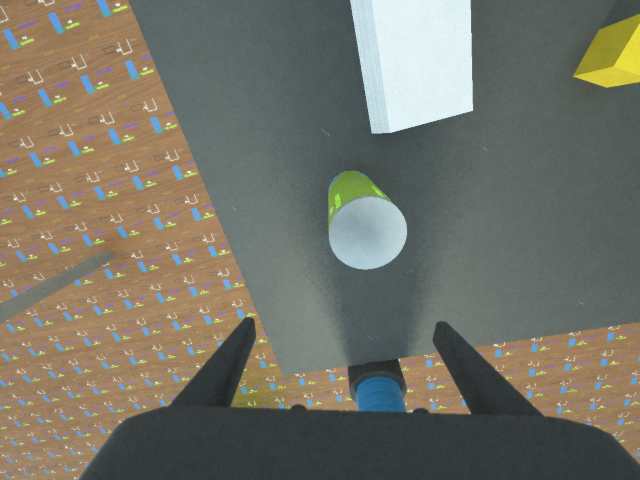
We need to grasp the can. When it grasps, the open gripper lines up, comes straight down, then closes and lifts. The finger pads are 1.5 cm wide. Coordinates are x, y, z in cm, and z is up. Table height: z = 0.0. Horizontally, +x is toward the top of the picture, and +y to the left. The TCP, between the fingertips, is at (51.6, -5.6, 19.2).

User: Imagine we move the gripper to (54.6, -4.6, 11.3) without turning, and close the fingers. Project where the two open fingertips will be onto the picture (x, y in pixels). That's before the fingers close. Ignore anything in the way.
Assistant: (266, 223) and (387, 224)

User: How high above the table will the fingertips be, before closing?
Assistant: 11.3 cm

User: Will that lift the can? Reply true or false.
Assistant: false
